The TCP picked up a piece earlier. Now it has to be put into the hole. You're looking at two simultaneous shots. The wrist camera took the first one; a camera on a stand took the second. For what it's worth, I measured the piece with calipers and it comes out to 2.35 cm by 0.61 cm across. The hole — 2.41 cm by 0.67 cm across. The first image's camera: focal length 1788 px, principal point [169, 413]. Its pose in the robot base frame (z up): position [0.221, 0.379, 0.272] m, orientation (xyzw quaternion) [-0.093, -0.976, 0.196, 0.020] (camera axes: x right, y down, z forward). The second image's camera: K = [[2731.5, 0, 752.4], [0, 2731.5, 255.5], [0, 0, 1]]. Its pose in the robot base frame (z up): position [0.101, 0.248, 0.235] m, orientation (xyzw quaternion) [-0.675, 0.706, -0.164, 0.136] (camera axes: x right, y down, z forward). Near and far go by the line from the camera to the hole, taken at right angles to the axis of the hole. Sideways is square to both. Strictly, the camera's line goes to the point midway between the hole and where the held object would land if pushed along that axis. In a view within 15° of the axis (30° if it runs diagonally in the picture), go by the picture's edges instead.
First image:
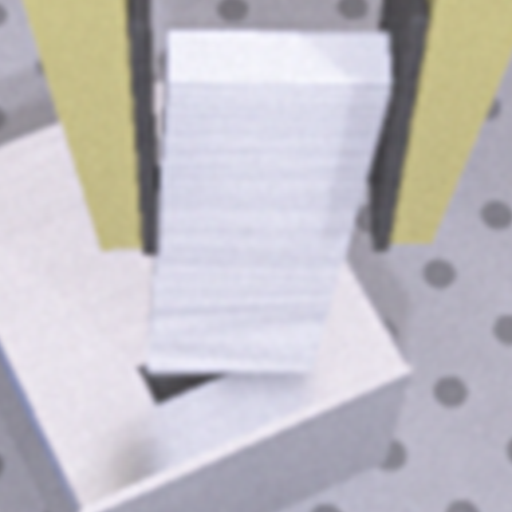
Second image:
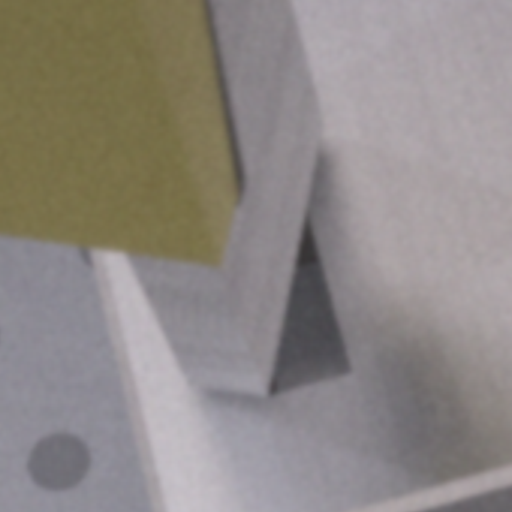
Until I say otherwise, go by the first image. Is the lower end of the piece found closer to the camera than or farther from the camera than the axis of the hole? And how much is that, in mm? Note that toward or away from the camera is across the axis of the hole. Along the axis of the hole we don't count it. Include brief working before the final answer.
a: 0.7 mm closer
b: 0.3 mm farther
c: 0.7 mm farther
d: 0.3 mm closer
The first image: lower end at [229, 353], hole at [221, 353]
The second image: lower end at [258, 252], hole at [273, 249]
Let g be the gap along the axis, d the offset away from the first image's camera, and s the offset to the right in the first image
s ≈ 1.2 mm
In the first image it looks 0.1 mm out along the axis: 0.42 g + 0.91 d = 0.1
In the second image it looks 0.2 mm out along the axis: 0.44 g - 0.48 d - 0.76 s = 0.2
Solving: g = 1.8 mm, d = -0.7 mm
=> a
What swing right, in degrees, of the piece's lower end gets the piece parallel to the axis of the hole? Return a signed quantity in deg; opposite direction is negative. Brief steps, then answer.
Lower end at [229, 353]
50 mm back along its center line: [259, 173]
If it were straight, that would be at [243, 175]
The difference has a component of 15.8 px right
At about 8.54 px/mm, that's 15.8 / 8.54 = 1.9 mm
Its rear end leans asin(1.9 / 50) = 2° that way, so its lower end points left
=> 2
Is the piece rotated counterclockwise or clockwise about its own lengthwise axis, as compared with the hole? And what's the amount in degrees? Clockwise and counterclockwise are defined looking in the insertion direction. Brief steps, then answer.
Across its lower end, its midline runs from [147, 353] to [311, 353]
Matched to the hole, that would run from [155, 384] to [302, 322]
So it's rolled about 25° clockwise
=> 25 deg clockwise
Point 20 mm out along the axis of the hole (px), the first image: [225, 291]
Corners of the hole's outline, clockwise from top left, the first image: [135, 367], [285, 302], [306, 340], [156, 406]
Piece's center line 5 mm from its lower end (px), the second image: [249, 227]
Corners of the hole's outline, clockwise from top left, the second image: [196, 130], [278, 109], [352, 372], [267, 396]
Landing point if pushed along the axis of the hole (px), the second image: [261, 260]
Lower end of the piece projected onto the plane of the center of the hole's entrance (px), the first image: [229, 358]
